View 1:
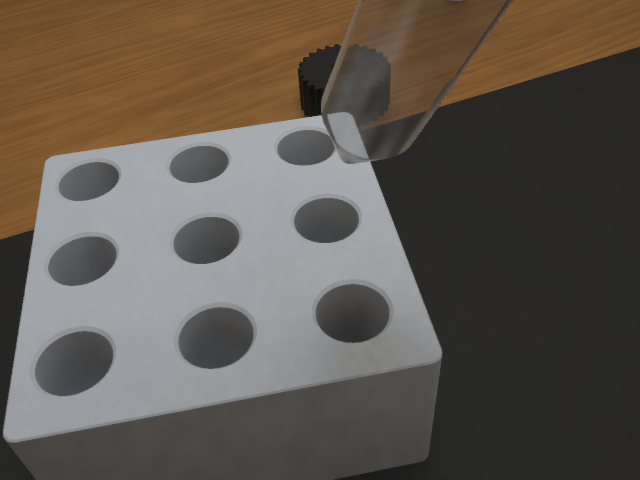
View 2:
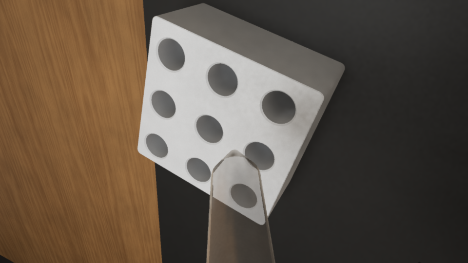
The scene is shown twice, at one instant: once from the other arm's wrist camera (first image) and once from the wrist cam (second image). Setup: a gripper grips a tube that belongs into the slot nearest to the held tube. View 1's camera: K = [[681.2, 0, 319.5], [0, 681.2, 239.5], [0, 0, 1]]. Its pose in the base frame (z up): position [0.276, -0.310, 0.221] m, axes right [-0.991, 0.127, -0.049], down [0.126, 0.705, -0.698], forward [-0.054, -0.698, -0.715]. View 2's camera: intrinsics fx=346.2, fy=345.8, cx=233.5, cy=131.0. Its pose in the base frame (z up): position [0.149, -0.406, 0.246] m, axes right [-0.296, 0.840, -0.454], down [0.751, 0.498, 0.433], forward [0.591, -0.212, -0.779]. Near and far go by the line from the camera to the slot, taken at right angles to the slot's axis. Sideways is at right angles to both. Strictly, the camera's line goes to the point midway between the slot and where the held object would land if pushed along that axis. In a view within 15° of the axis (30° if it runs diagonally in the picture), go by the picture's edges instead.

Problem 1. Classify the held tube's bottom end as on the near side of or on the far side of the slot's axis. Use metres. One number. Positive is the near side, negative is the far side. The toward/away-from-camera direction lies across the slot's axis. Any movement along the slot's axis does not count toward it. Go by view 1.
0.000

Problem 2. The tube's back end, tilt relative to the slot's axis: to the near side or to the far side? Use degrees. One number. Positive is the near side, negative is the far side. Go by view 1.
25
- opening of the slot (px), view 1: [352, 310]
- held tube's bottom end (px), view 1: [349, 153]
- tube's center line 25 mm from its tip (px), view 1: [378, 99]
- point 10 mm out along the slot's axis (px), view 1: [351, 288]
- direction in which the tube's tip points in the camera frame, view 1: [-0.19, 0.32, 0.93]
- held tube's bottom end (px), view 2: [234, 154]
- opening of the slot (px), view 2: [277, 108]
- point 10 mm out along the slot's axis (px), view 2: [271, 114]
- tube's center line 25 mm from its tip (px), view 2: [236, 185]
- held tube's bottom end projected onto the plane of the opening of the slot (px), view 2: [277, 108]
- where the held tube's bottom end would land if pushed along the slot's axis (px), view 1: [353, 309]
